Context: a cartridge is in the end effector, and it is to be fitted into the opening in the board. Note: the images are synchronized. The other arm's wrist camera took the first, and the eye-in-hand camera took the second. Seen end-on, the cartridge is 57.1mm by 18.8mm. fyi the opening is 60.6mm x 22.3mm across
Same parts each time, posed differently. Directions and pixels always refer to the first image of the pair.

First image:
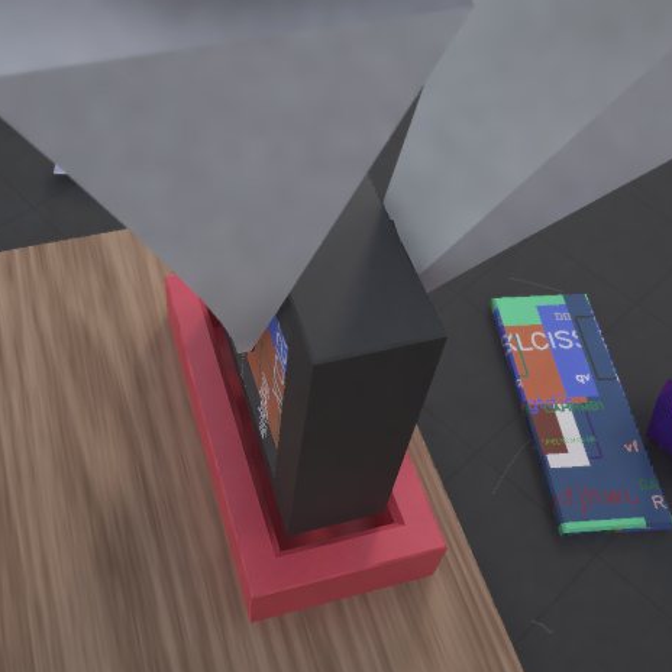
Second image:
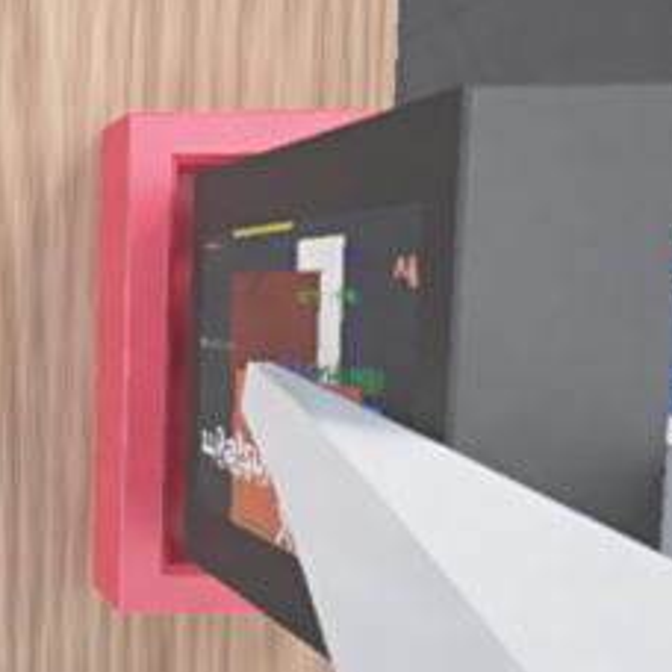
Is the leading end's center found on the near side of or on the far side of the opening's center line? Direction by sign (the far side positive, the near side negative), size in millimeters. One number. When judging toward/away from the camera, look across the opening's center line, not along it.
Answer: 0
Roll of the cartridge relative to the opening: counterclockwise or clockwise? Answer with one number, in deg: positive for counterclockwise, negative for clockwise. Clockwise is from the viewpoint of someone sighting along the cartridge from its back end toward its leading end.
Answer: 0
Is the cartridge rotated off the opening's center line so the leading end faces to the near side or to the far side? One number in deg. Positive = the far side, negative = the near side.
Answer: 0
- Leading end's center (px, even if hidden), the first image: (291, 397)
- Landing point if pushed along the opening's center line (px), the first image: (291, 397)

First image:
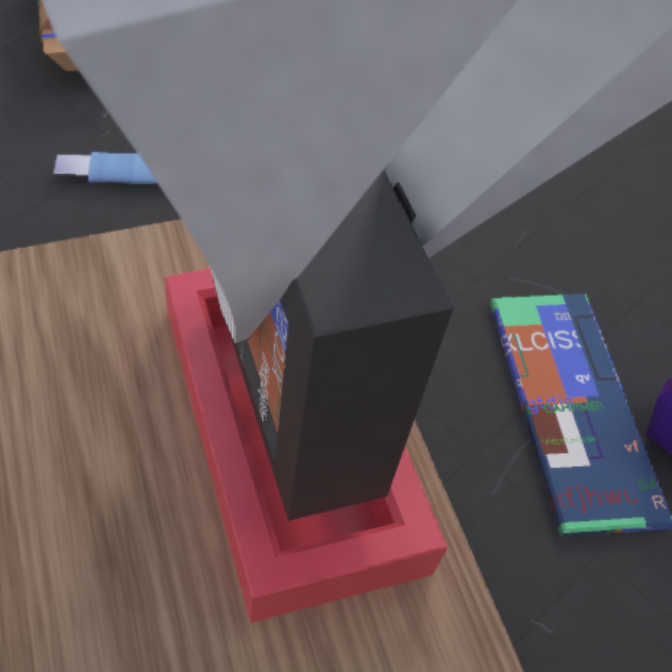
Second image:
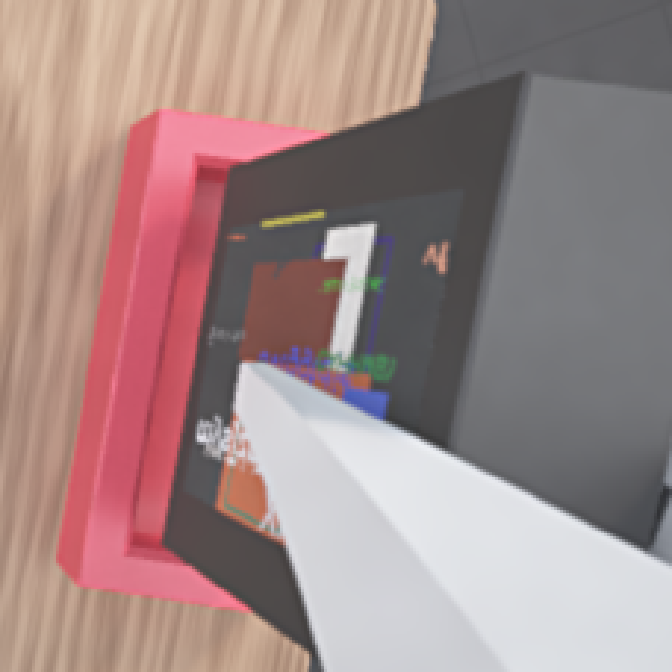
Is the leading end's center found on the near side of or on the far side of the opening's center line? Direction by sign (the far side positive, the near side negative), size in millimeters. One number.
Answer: 1
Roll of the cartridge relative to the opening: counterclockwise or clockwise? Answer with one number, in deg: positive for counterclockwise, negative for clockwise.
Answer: 0
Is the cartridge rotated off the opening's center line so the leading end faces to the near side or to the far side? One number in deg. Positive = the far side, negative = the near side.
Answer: 0
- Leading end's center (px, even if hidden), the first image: (292, 380)
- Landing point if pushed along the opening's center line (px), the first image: (290, 394)
